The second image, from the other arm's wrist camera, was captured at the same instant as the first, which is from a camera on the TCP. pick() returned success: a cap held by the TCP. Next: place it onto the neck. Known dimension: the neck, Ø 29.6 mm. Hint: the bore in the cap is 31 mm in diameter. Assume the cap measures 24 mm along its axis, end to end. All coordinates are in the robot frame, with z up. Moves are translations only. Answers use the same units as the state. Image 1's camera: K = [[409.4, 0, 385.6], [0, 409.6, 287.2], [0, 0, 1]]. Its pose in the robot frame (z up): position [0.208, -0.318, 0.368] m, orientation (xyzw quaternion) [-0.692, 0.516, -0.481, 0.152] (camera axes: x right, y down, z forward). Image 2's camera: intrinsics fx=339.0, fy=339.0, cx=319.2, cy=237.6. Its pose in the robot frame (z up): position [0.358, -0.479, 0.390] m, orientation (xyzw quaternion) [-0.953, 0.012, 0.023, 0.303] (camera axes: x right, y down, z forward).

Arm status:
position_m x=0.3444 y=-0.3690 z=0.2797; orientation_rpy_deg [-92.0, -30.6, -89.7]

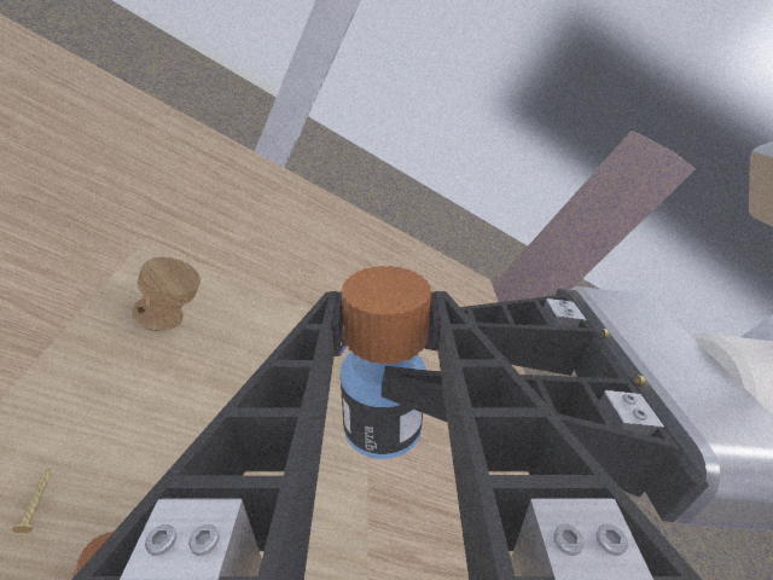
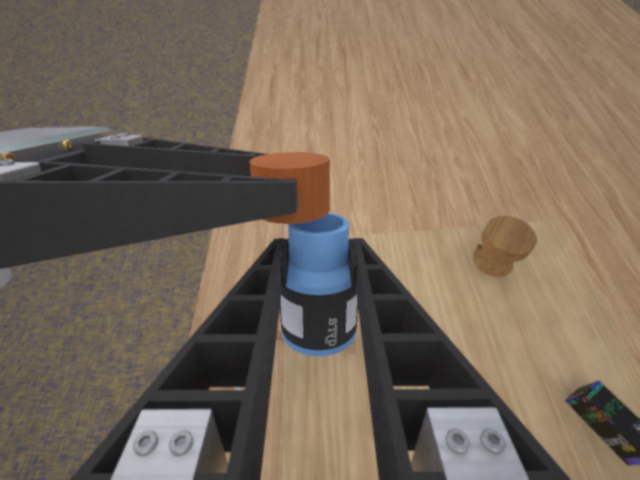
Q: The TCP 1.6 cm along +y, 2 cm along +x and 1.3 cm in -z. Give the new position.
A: x=0.3644 y=-0.3530 z=0.2667

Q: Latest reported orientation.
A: [-92.0, -30.6, -89.7]

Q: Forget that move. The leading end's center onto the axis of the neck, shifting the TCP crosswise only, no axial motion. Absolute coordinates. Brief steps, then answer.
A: Now at x=0.3444 y=-0.3690 z=0.2797
Move by x=0.0121 y=0.0007 z=-0.0010
x: 0.3444 + 0.0121 = 0.3565
y: -0.3690 + 0.0007 = -0.3683
z: 0.2797 - 0.0010 = 0.2787
Final answer: x=0.3565 y=-0.3683 z=0.2787
